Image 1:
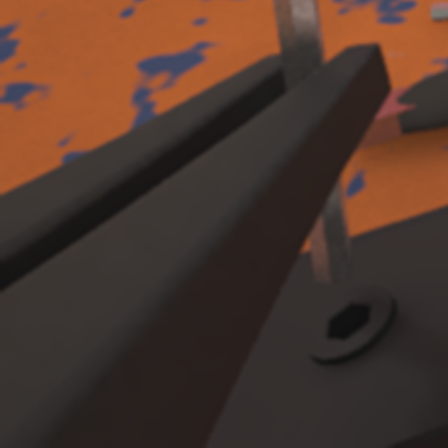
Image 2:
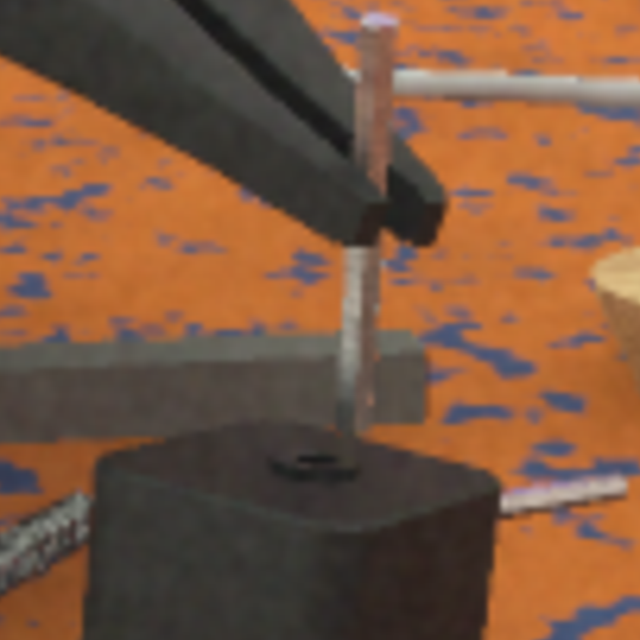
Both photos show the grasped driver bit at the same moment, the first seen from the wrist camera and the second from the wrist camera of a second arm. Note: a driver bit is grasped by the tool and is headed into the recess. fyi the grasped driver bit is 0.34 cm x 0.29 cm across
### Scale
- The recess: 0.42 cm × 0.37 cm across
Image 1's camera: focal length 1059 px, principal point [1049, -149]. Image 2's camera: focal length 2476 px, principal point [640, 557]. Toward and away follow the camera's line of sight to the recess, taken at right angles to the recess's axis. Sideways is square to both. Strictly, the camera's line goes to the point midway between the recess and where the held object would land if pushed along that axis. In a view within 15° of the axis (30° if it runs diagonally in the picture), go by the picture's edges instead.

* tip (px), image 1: [334, 273]
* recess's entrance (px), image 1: [348, 320]
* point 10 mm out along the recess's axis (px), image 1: [301, 259]
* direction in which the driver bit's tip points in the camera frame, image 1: [-0.14, 0.92, 0.37]
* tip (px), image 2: [353, 428]
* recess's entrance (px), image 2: [315, 458]
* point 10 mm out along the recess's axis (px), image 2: [326, 345]
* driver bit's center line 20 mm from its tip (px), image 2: [367, 215]
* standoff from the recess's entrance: 3.4 mm
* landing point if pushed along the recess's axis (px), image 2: [349, 466]
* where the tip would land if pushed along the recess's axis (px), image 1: [349, 292]
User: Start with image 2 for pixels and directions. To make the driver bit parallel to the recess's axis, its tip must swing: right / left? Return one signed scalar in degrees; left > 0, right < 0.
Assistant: 2
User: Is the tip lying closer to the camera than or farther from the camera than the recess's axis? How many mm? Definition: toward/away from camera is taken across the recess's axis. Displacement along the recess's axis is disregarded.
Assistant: 1.6 mm closer
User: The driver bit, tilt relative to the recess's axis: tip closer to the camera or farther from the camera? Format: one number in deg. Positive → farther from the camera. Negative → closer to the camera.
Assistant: 17
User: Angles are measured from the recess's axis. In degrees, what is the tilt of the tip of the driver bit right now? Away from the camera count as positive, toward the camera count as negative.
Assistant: +17°
